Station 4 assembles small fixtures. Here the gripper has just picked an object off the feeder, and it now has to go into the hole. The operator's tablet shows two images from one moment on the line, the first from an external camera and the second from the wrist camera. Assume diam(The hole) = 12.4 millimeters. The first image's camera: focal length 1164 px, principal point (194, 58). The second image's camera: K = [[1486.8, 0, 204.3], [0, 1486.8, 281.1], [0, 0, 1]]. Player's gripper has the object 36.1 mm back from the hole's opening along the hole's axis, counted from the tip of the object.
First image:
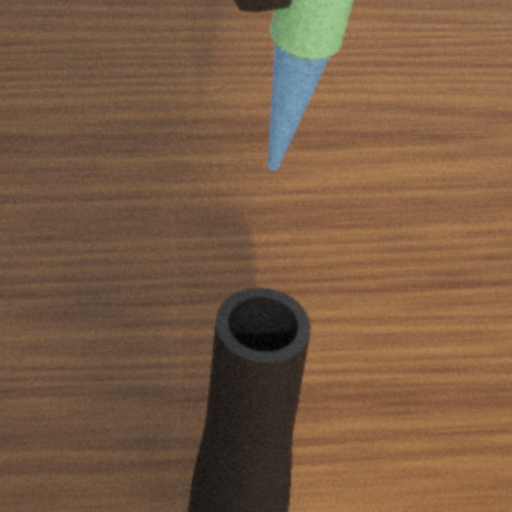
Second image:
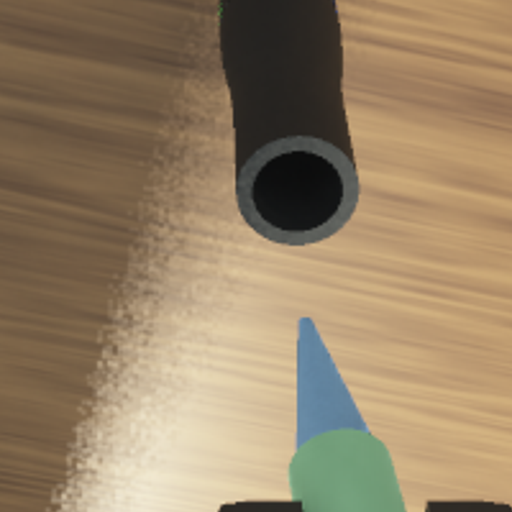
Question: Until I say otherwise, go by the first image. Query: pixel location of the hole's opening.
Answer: (263, 323)

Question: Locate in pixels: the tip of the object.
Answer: (273, 166)

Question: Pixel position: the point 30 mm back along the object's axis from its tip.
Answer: (311, 14)

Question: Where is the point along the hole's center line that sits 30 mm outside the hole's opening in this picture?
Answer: (279, 200)

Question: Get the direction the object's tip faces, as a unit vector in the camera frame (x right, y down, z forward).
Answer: [-0.14, 0.78, 0.60]

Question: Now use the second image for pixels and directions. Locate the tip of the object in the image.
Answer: (305, 323)

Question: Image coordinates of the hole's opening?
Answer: (297, 192)

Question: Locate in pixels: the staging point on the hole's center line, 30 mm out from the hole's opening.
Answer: (310, 309)

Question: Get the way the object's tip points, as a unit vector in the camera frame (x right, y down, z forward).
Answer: [-0.08, -0.55, 0.83]

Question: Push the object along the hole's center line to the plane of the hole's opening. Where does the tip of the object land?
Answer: (290, 179)

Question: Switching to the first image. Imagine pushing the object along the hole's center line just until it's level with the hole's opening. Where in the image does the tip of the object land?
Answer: (253, 317)

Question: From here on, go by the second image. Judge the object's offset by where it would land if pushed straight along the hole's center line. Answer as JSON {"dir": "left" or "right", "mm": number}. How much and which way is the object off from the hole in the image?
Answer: {"dir": "left", "mm": 0.8}

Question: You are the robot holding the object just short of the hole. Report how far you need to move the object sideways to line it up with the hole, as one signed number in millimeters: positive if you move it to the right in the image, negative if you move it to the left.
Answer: +0.8 mm

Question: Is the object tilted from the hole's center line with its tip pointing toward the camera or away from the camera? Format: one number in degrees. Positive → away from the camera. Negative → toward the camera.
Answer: -3

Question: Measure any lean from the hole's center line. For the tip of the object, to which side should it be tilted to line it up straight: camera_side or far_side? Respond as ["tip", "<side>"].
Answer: ["tip", "far_side"]

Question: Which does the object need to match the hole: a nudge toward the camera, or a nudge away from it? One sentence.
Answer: It needs a nudge away from the camera.

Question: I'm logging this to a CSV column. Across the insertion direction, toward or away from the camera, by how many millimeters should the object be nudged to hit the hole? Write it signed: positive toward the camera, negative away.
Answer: -2.0
